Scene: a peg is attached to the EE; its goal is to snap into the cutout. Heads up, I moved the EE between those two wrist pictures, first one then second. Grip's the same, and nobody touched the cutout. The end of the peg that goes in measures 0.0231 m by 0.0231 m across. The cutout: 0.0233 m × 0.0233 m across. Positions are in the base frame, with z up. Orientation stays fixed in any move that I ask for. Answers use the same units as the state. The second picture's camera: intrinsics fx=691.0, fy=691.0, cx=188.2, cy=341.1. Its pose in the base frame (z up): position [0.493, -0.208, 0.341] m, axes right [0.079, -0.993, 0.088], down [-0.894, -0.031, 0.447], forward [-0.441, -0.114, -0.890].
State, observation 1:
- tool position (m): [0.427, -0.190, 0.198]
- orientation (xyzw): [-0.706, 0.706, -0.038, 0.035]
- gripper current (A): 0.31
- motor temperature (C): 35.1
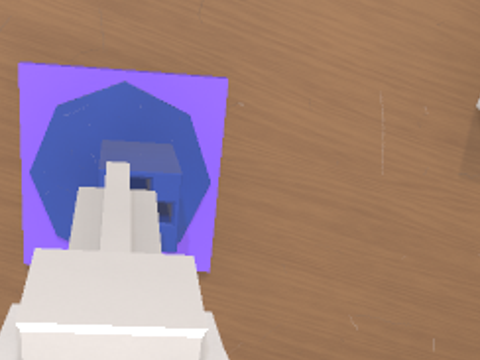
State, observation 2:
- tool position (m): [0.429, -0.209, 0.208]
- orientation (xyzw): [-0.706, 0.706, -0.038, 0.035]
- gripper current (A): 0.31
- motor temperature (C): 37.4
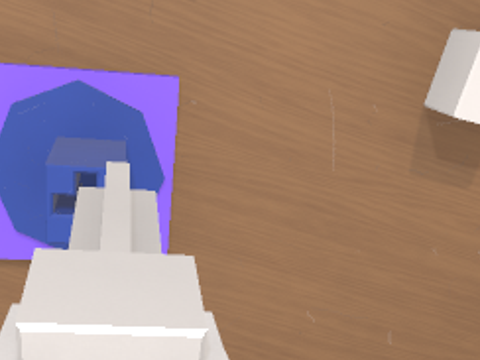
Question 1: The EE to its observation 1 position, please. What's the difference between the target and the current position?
[-0.002, 0.019, -0.010]
